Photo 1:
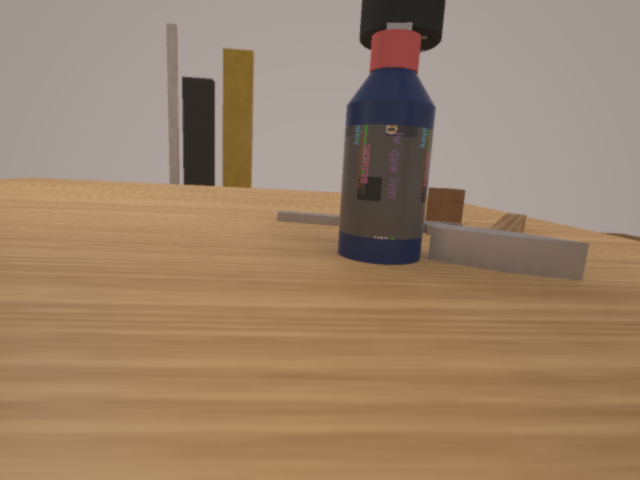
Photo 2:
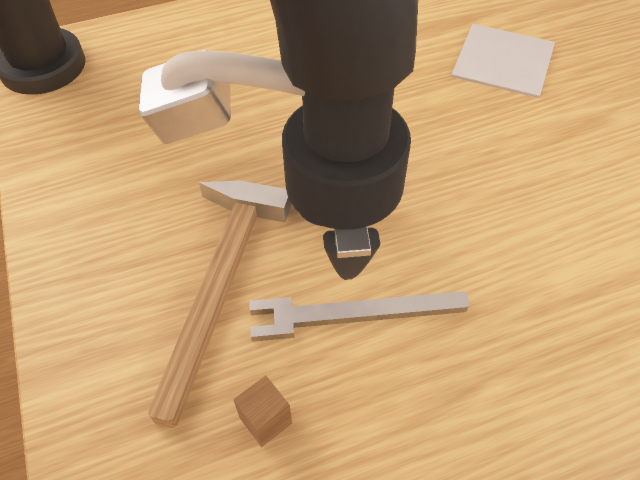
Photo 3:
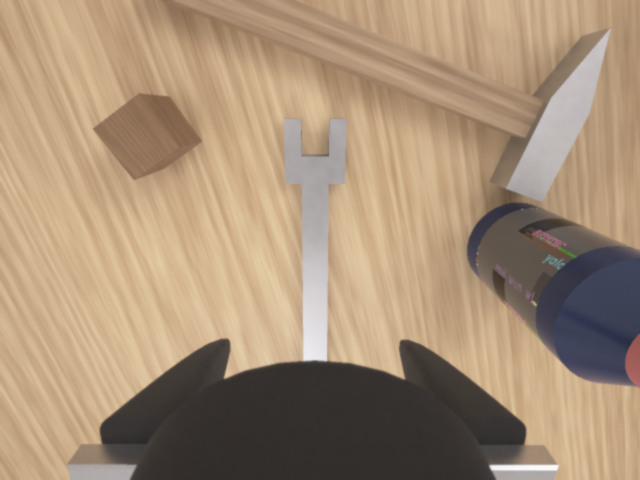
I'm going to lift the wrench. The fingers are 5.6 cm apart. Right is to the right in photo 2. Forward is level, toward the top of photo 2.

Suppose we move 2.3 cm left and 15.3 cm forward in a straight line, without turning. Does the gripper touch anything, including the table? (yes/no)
yes
